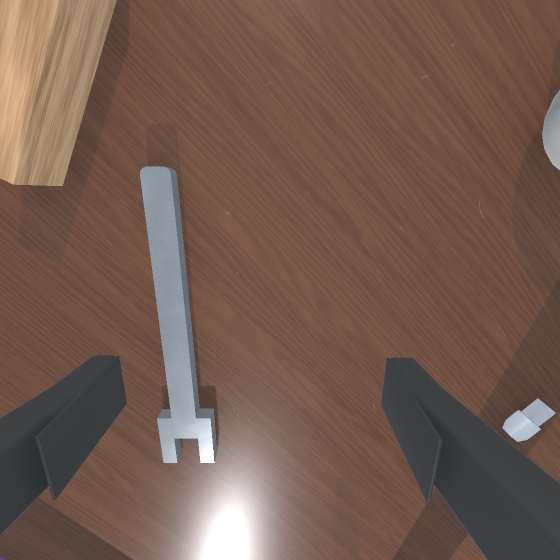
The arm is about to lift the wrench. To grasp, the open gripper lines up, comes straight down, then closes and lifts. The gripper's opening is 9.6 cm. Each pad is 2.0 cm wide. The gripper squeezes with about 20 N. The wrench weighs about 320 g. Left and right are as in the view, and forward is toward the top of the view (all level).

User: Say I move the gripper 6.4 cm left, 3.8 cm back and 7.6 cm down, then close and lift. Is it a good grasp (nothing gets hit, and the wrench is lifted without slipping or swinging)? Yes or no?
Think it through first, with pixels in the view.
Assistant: Open fingertips: [92, 360] and [240, 361]
Their height above the table: 1.4 cm
Way in: clear.
Between the pads: nothing. They close 0.4 cm short of it.
Answer: No
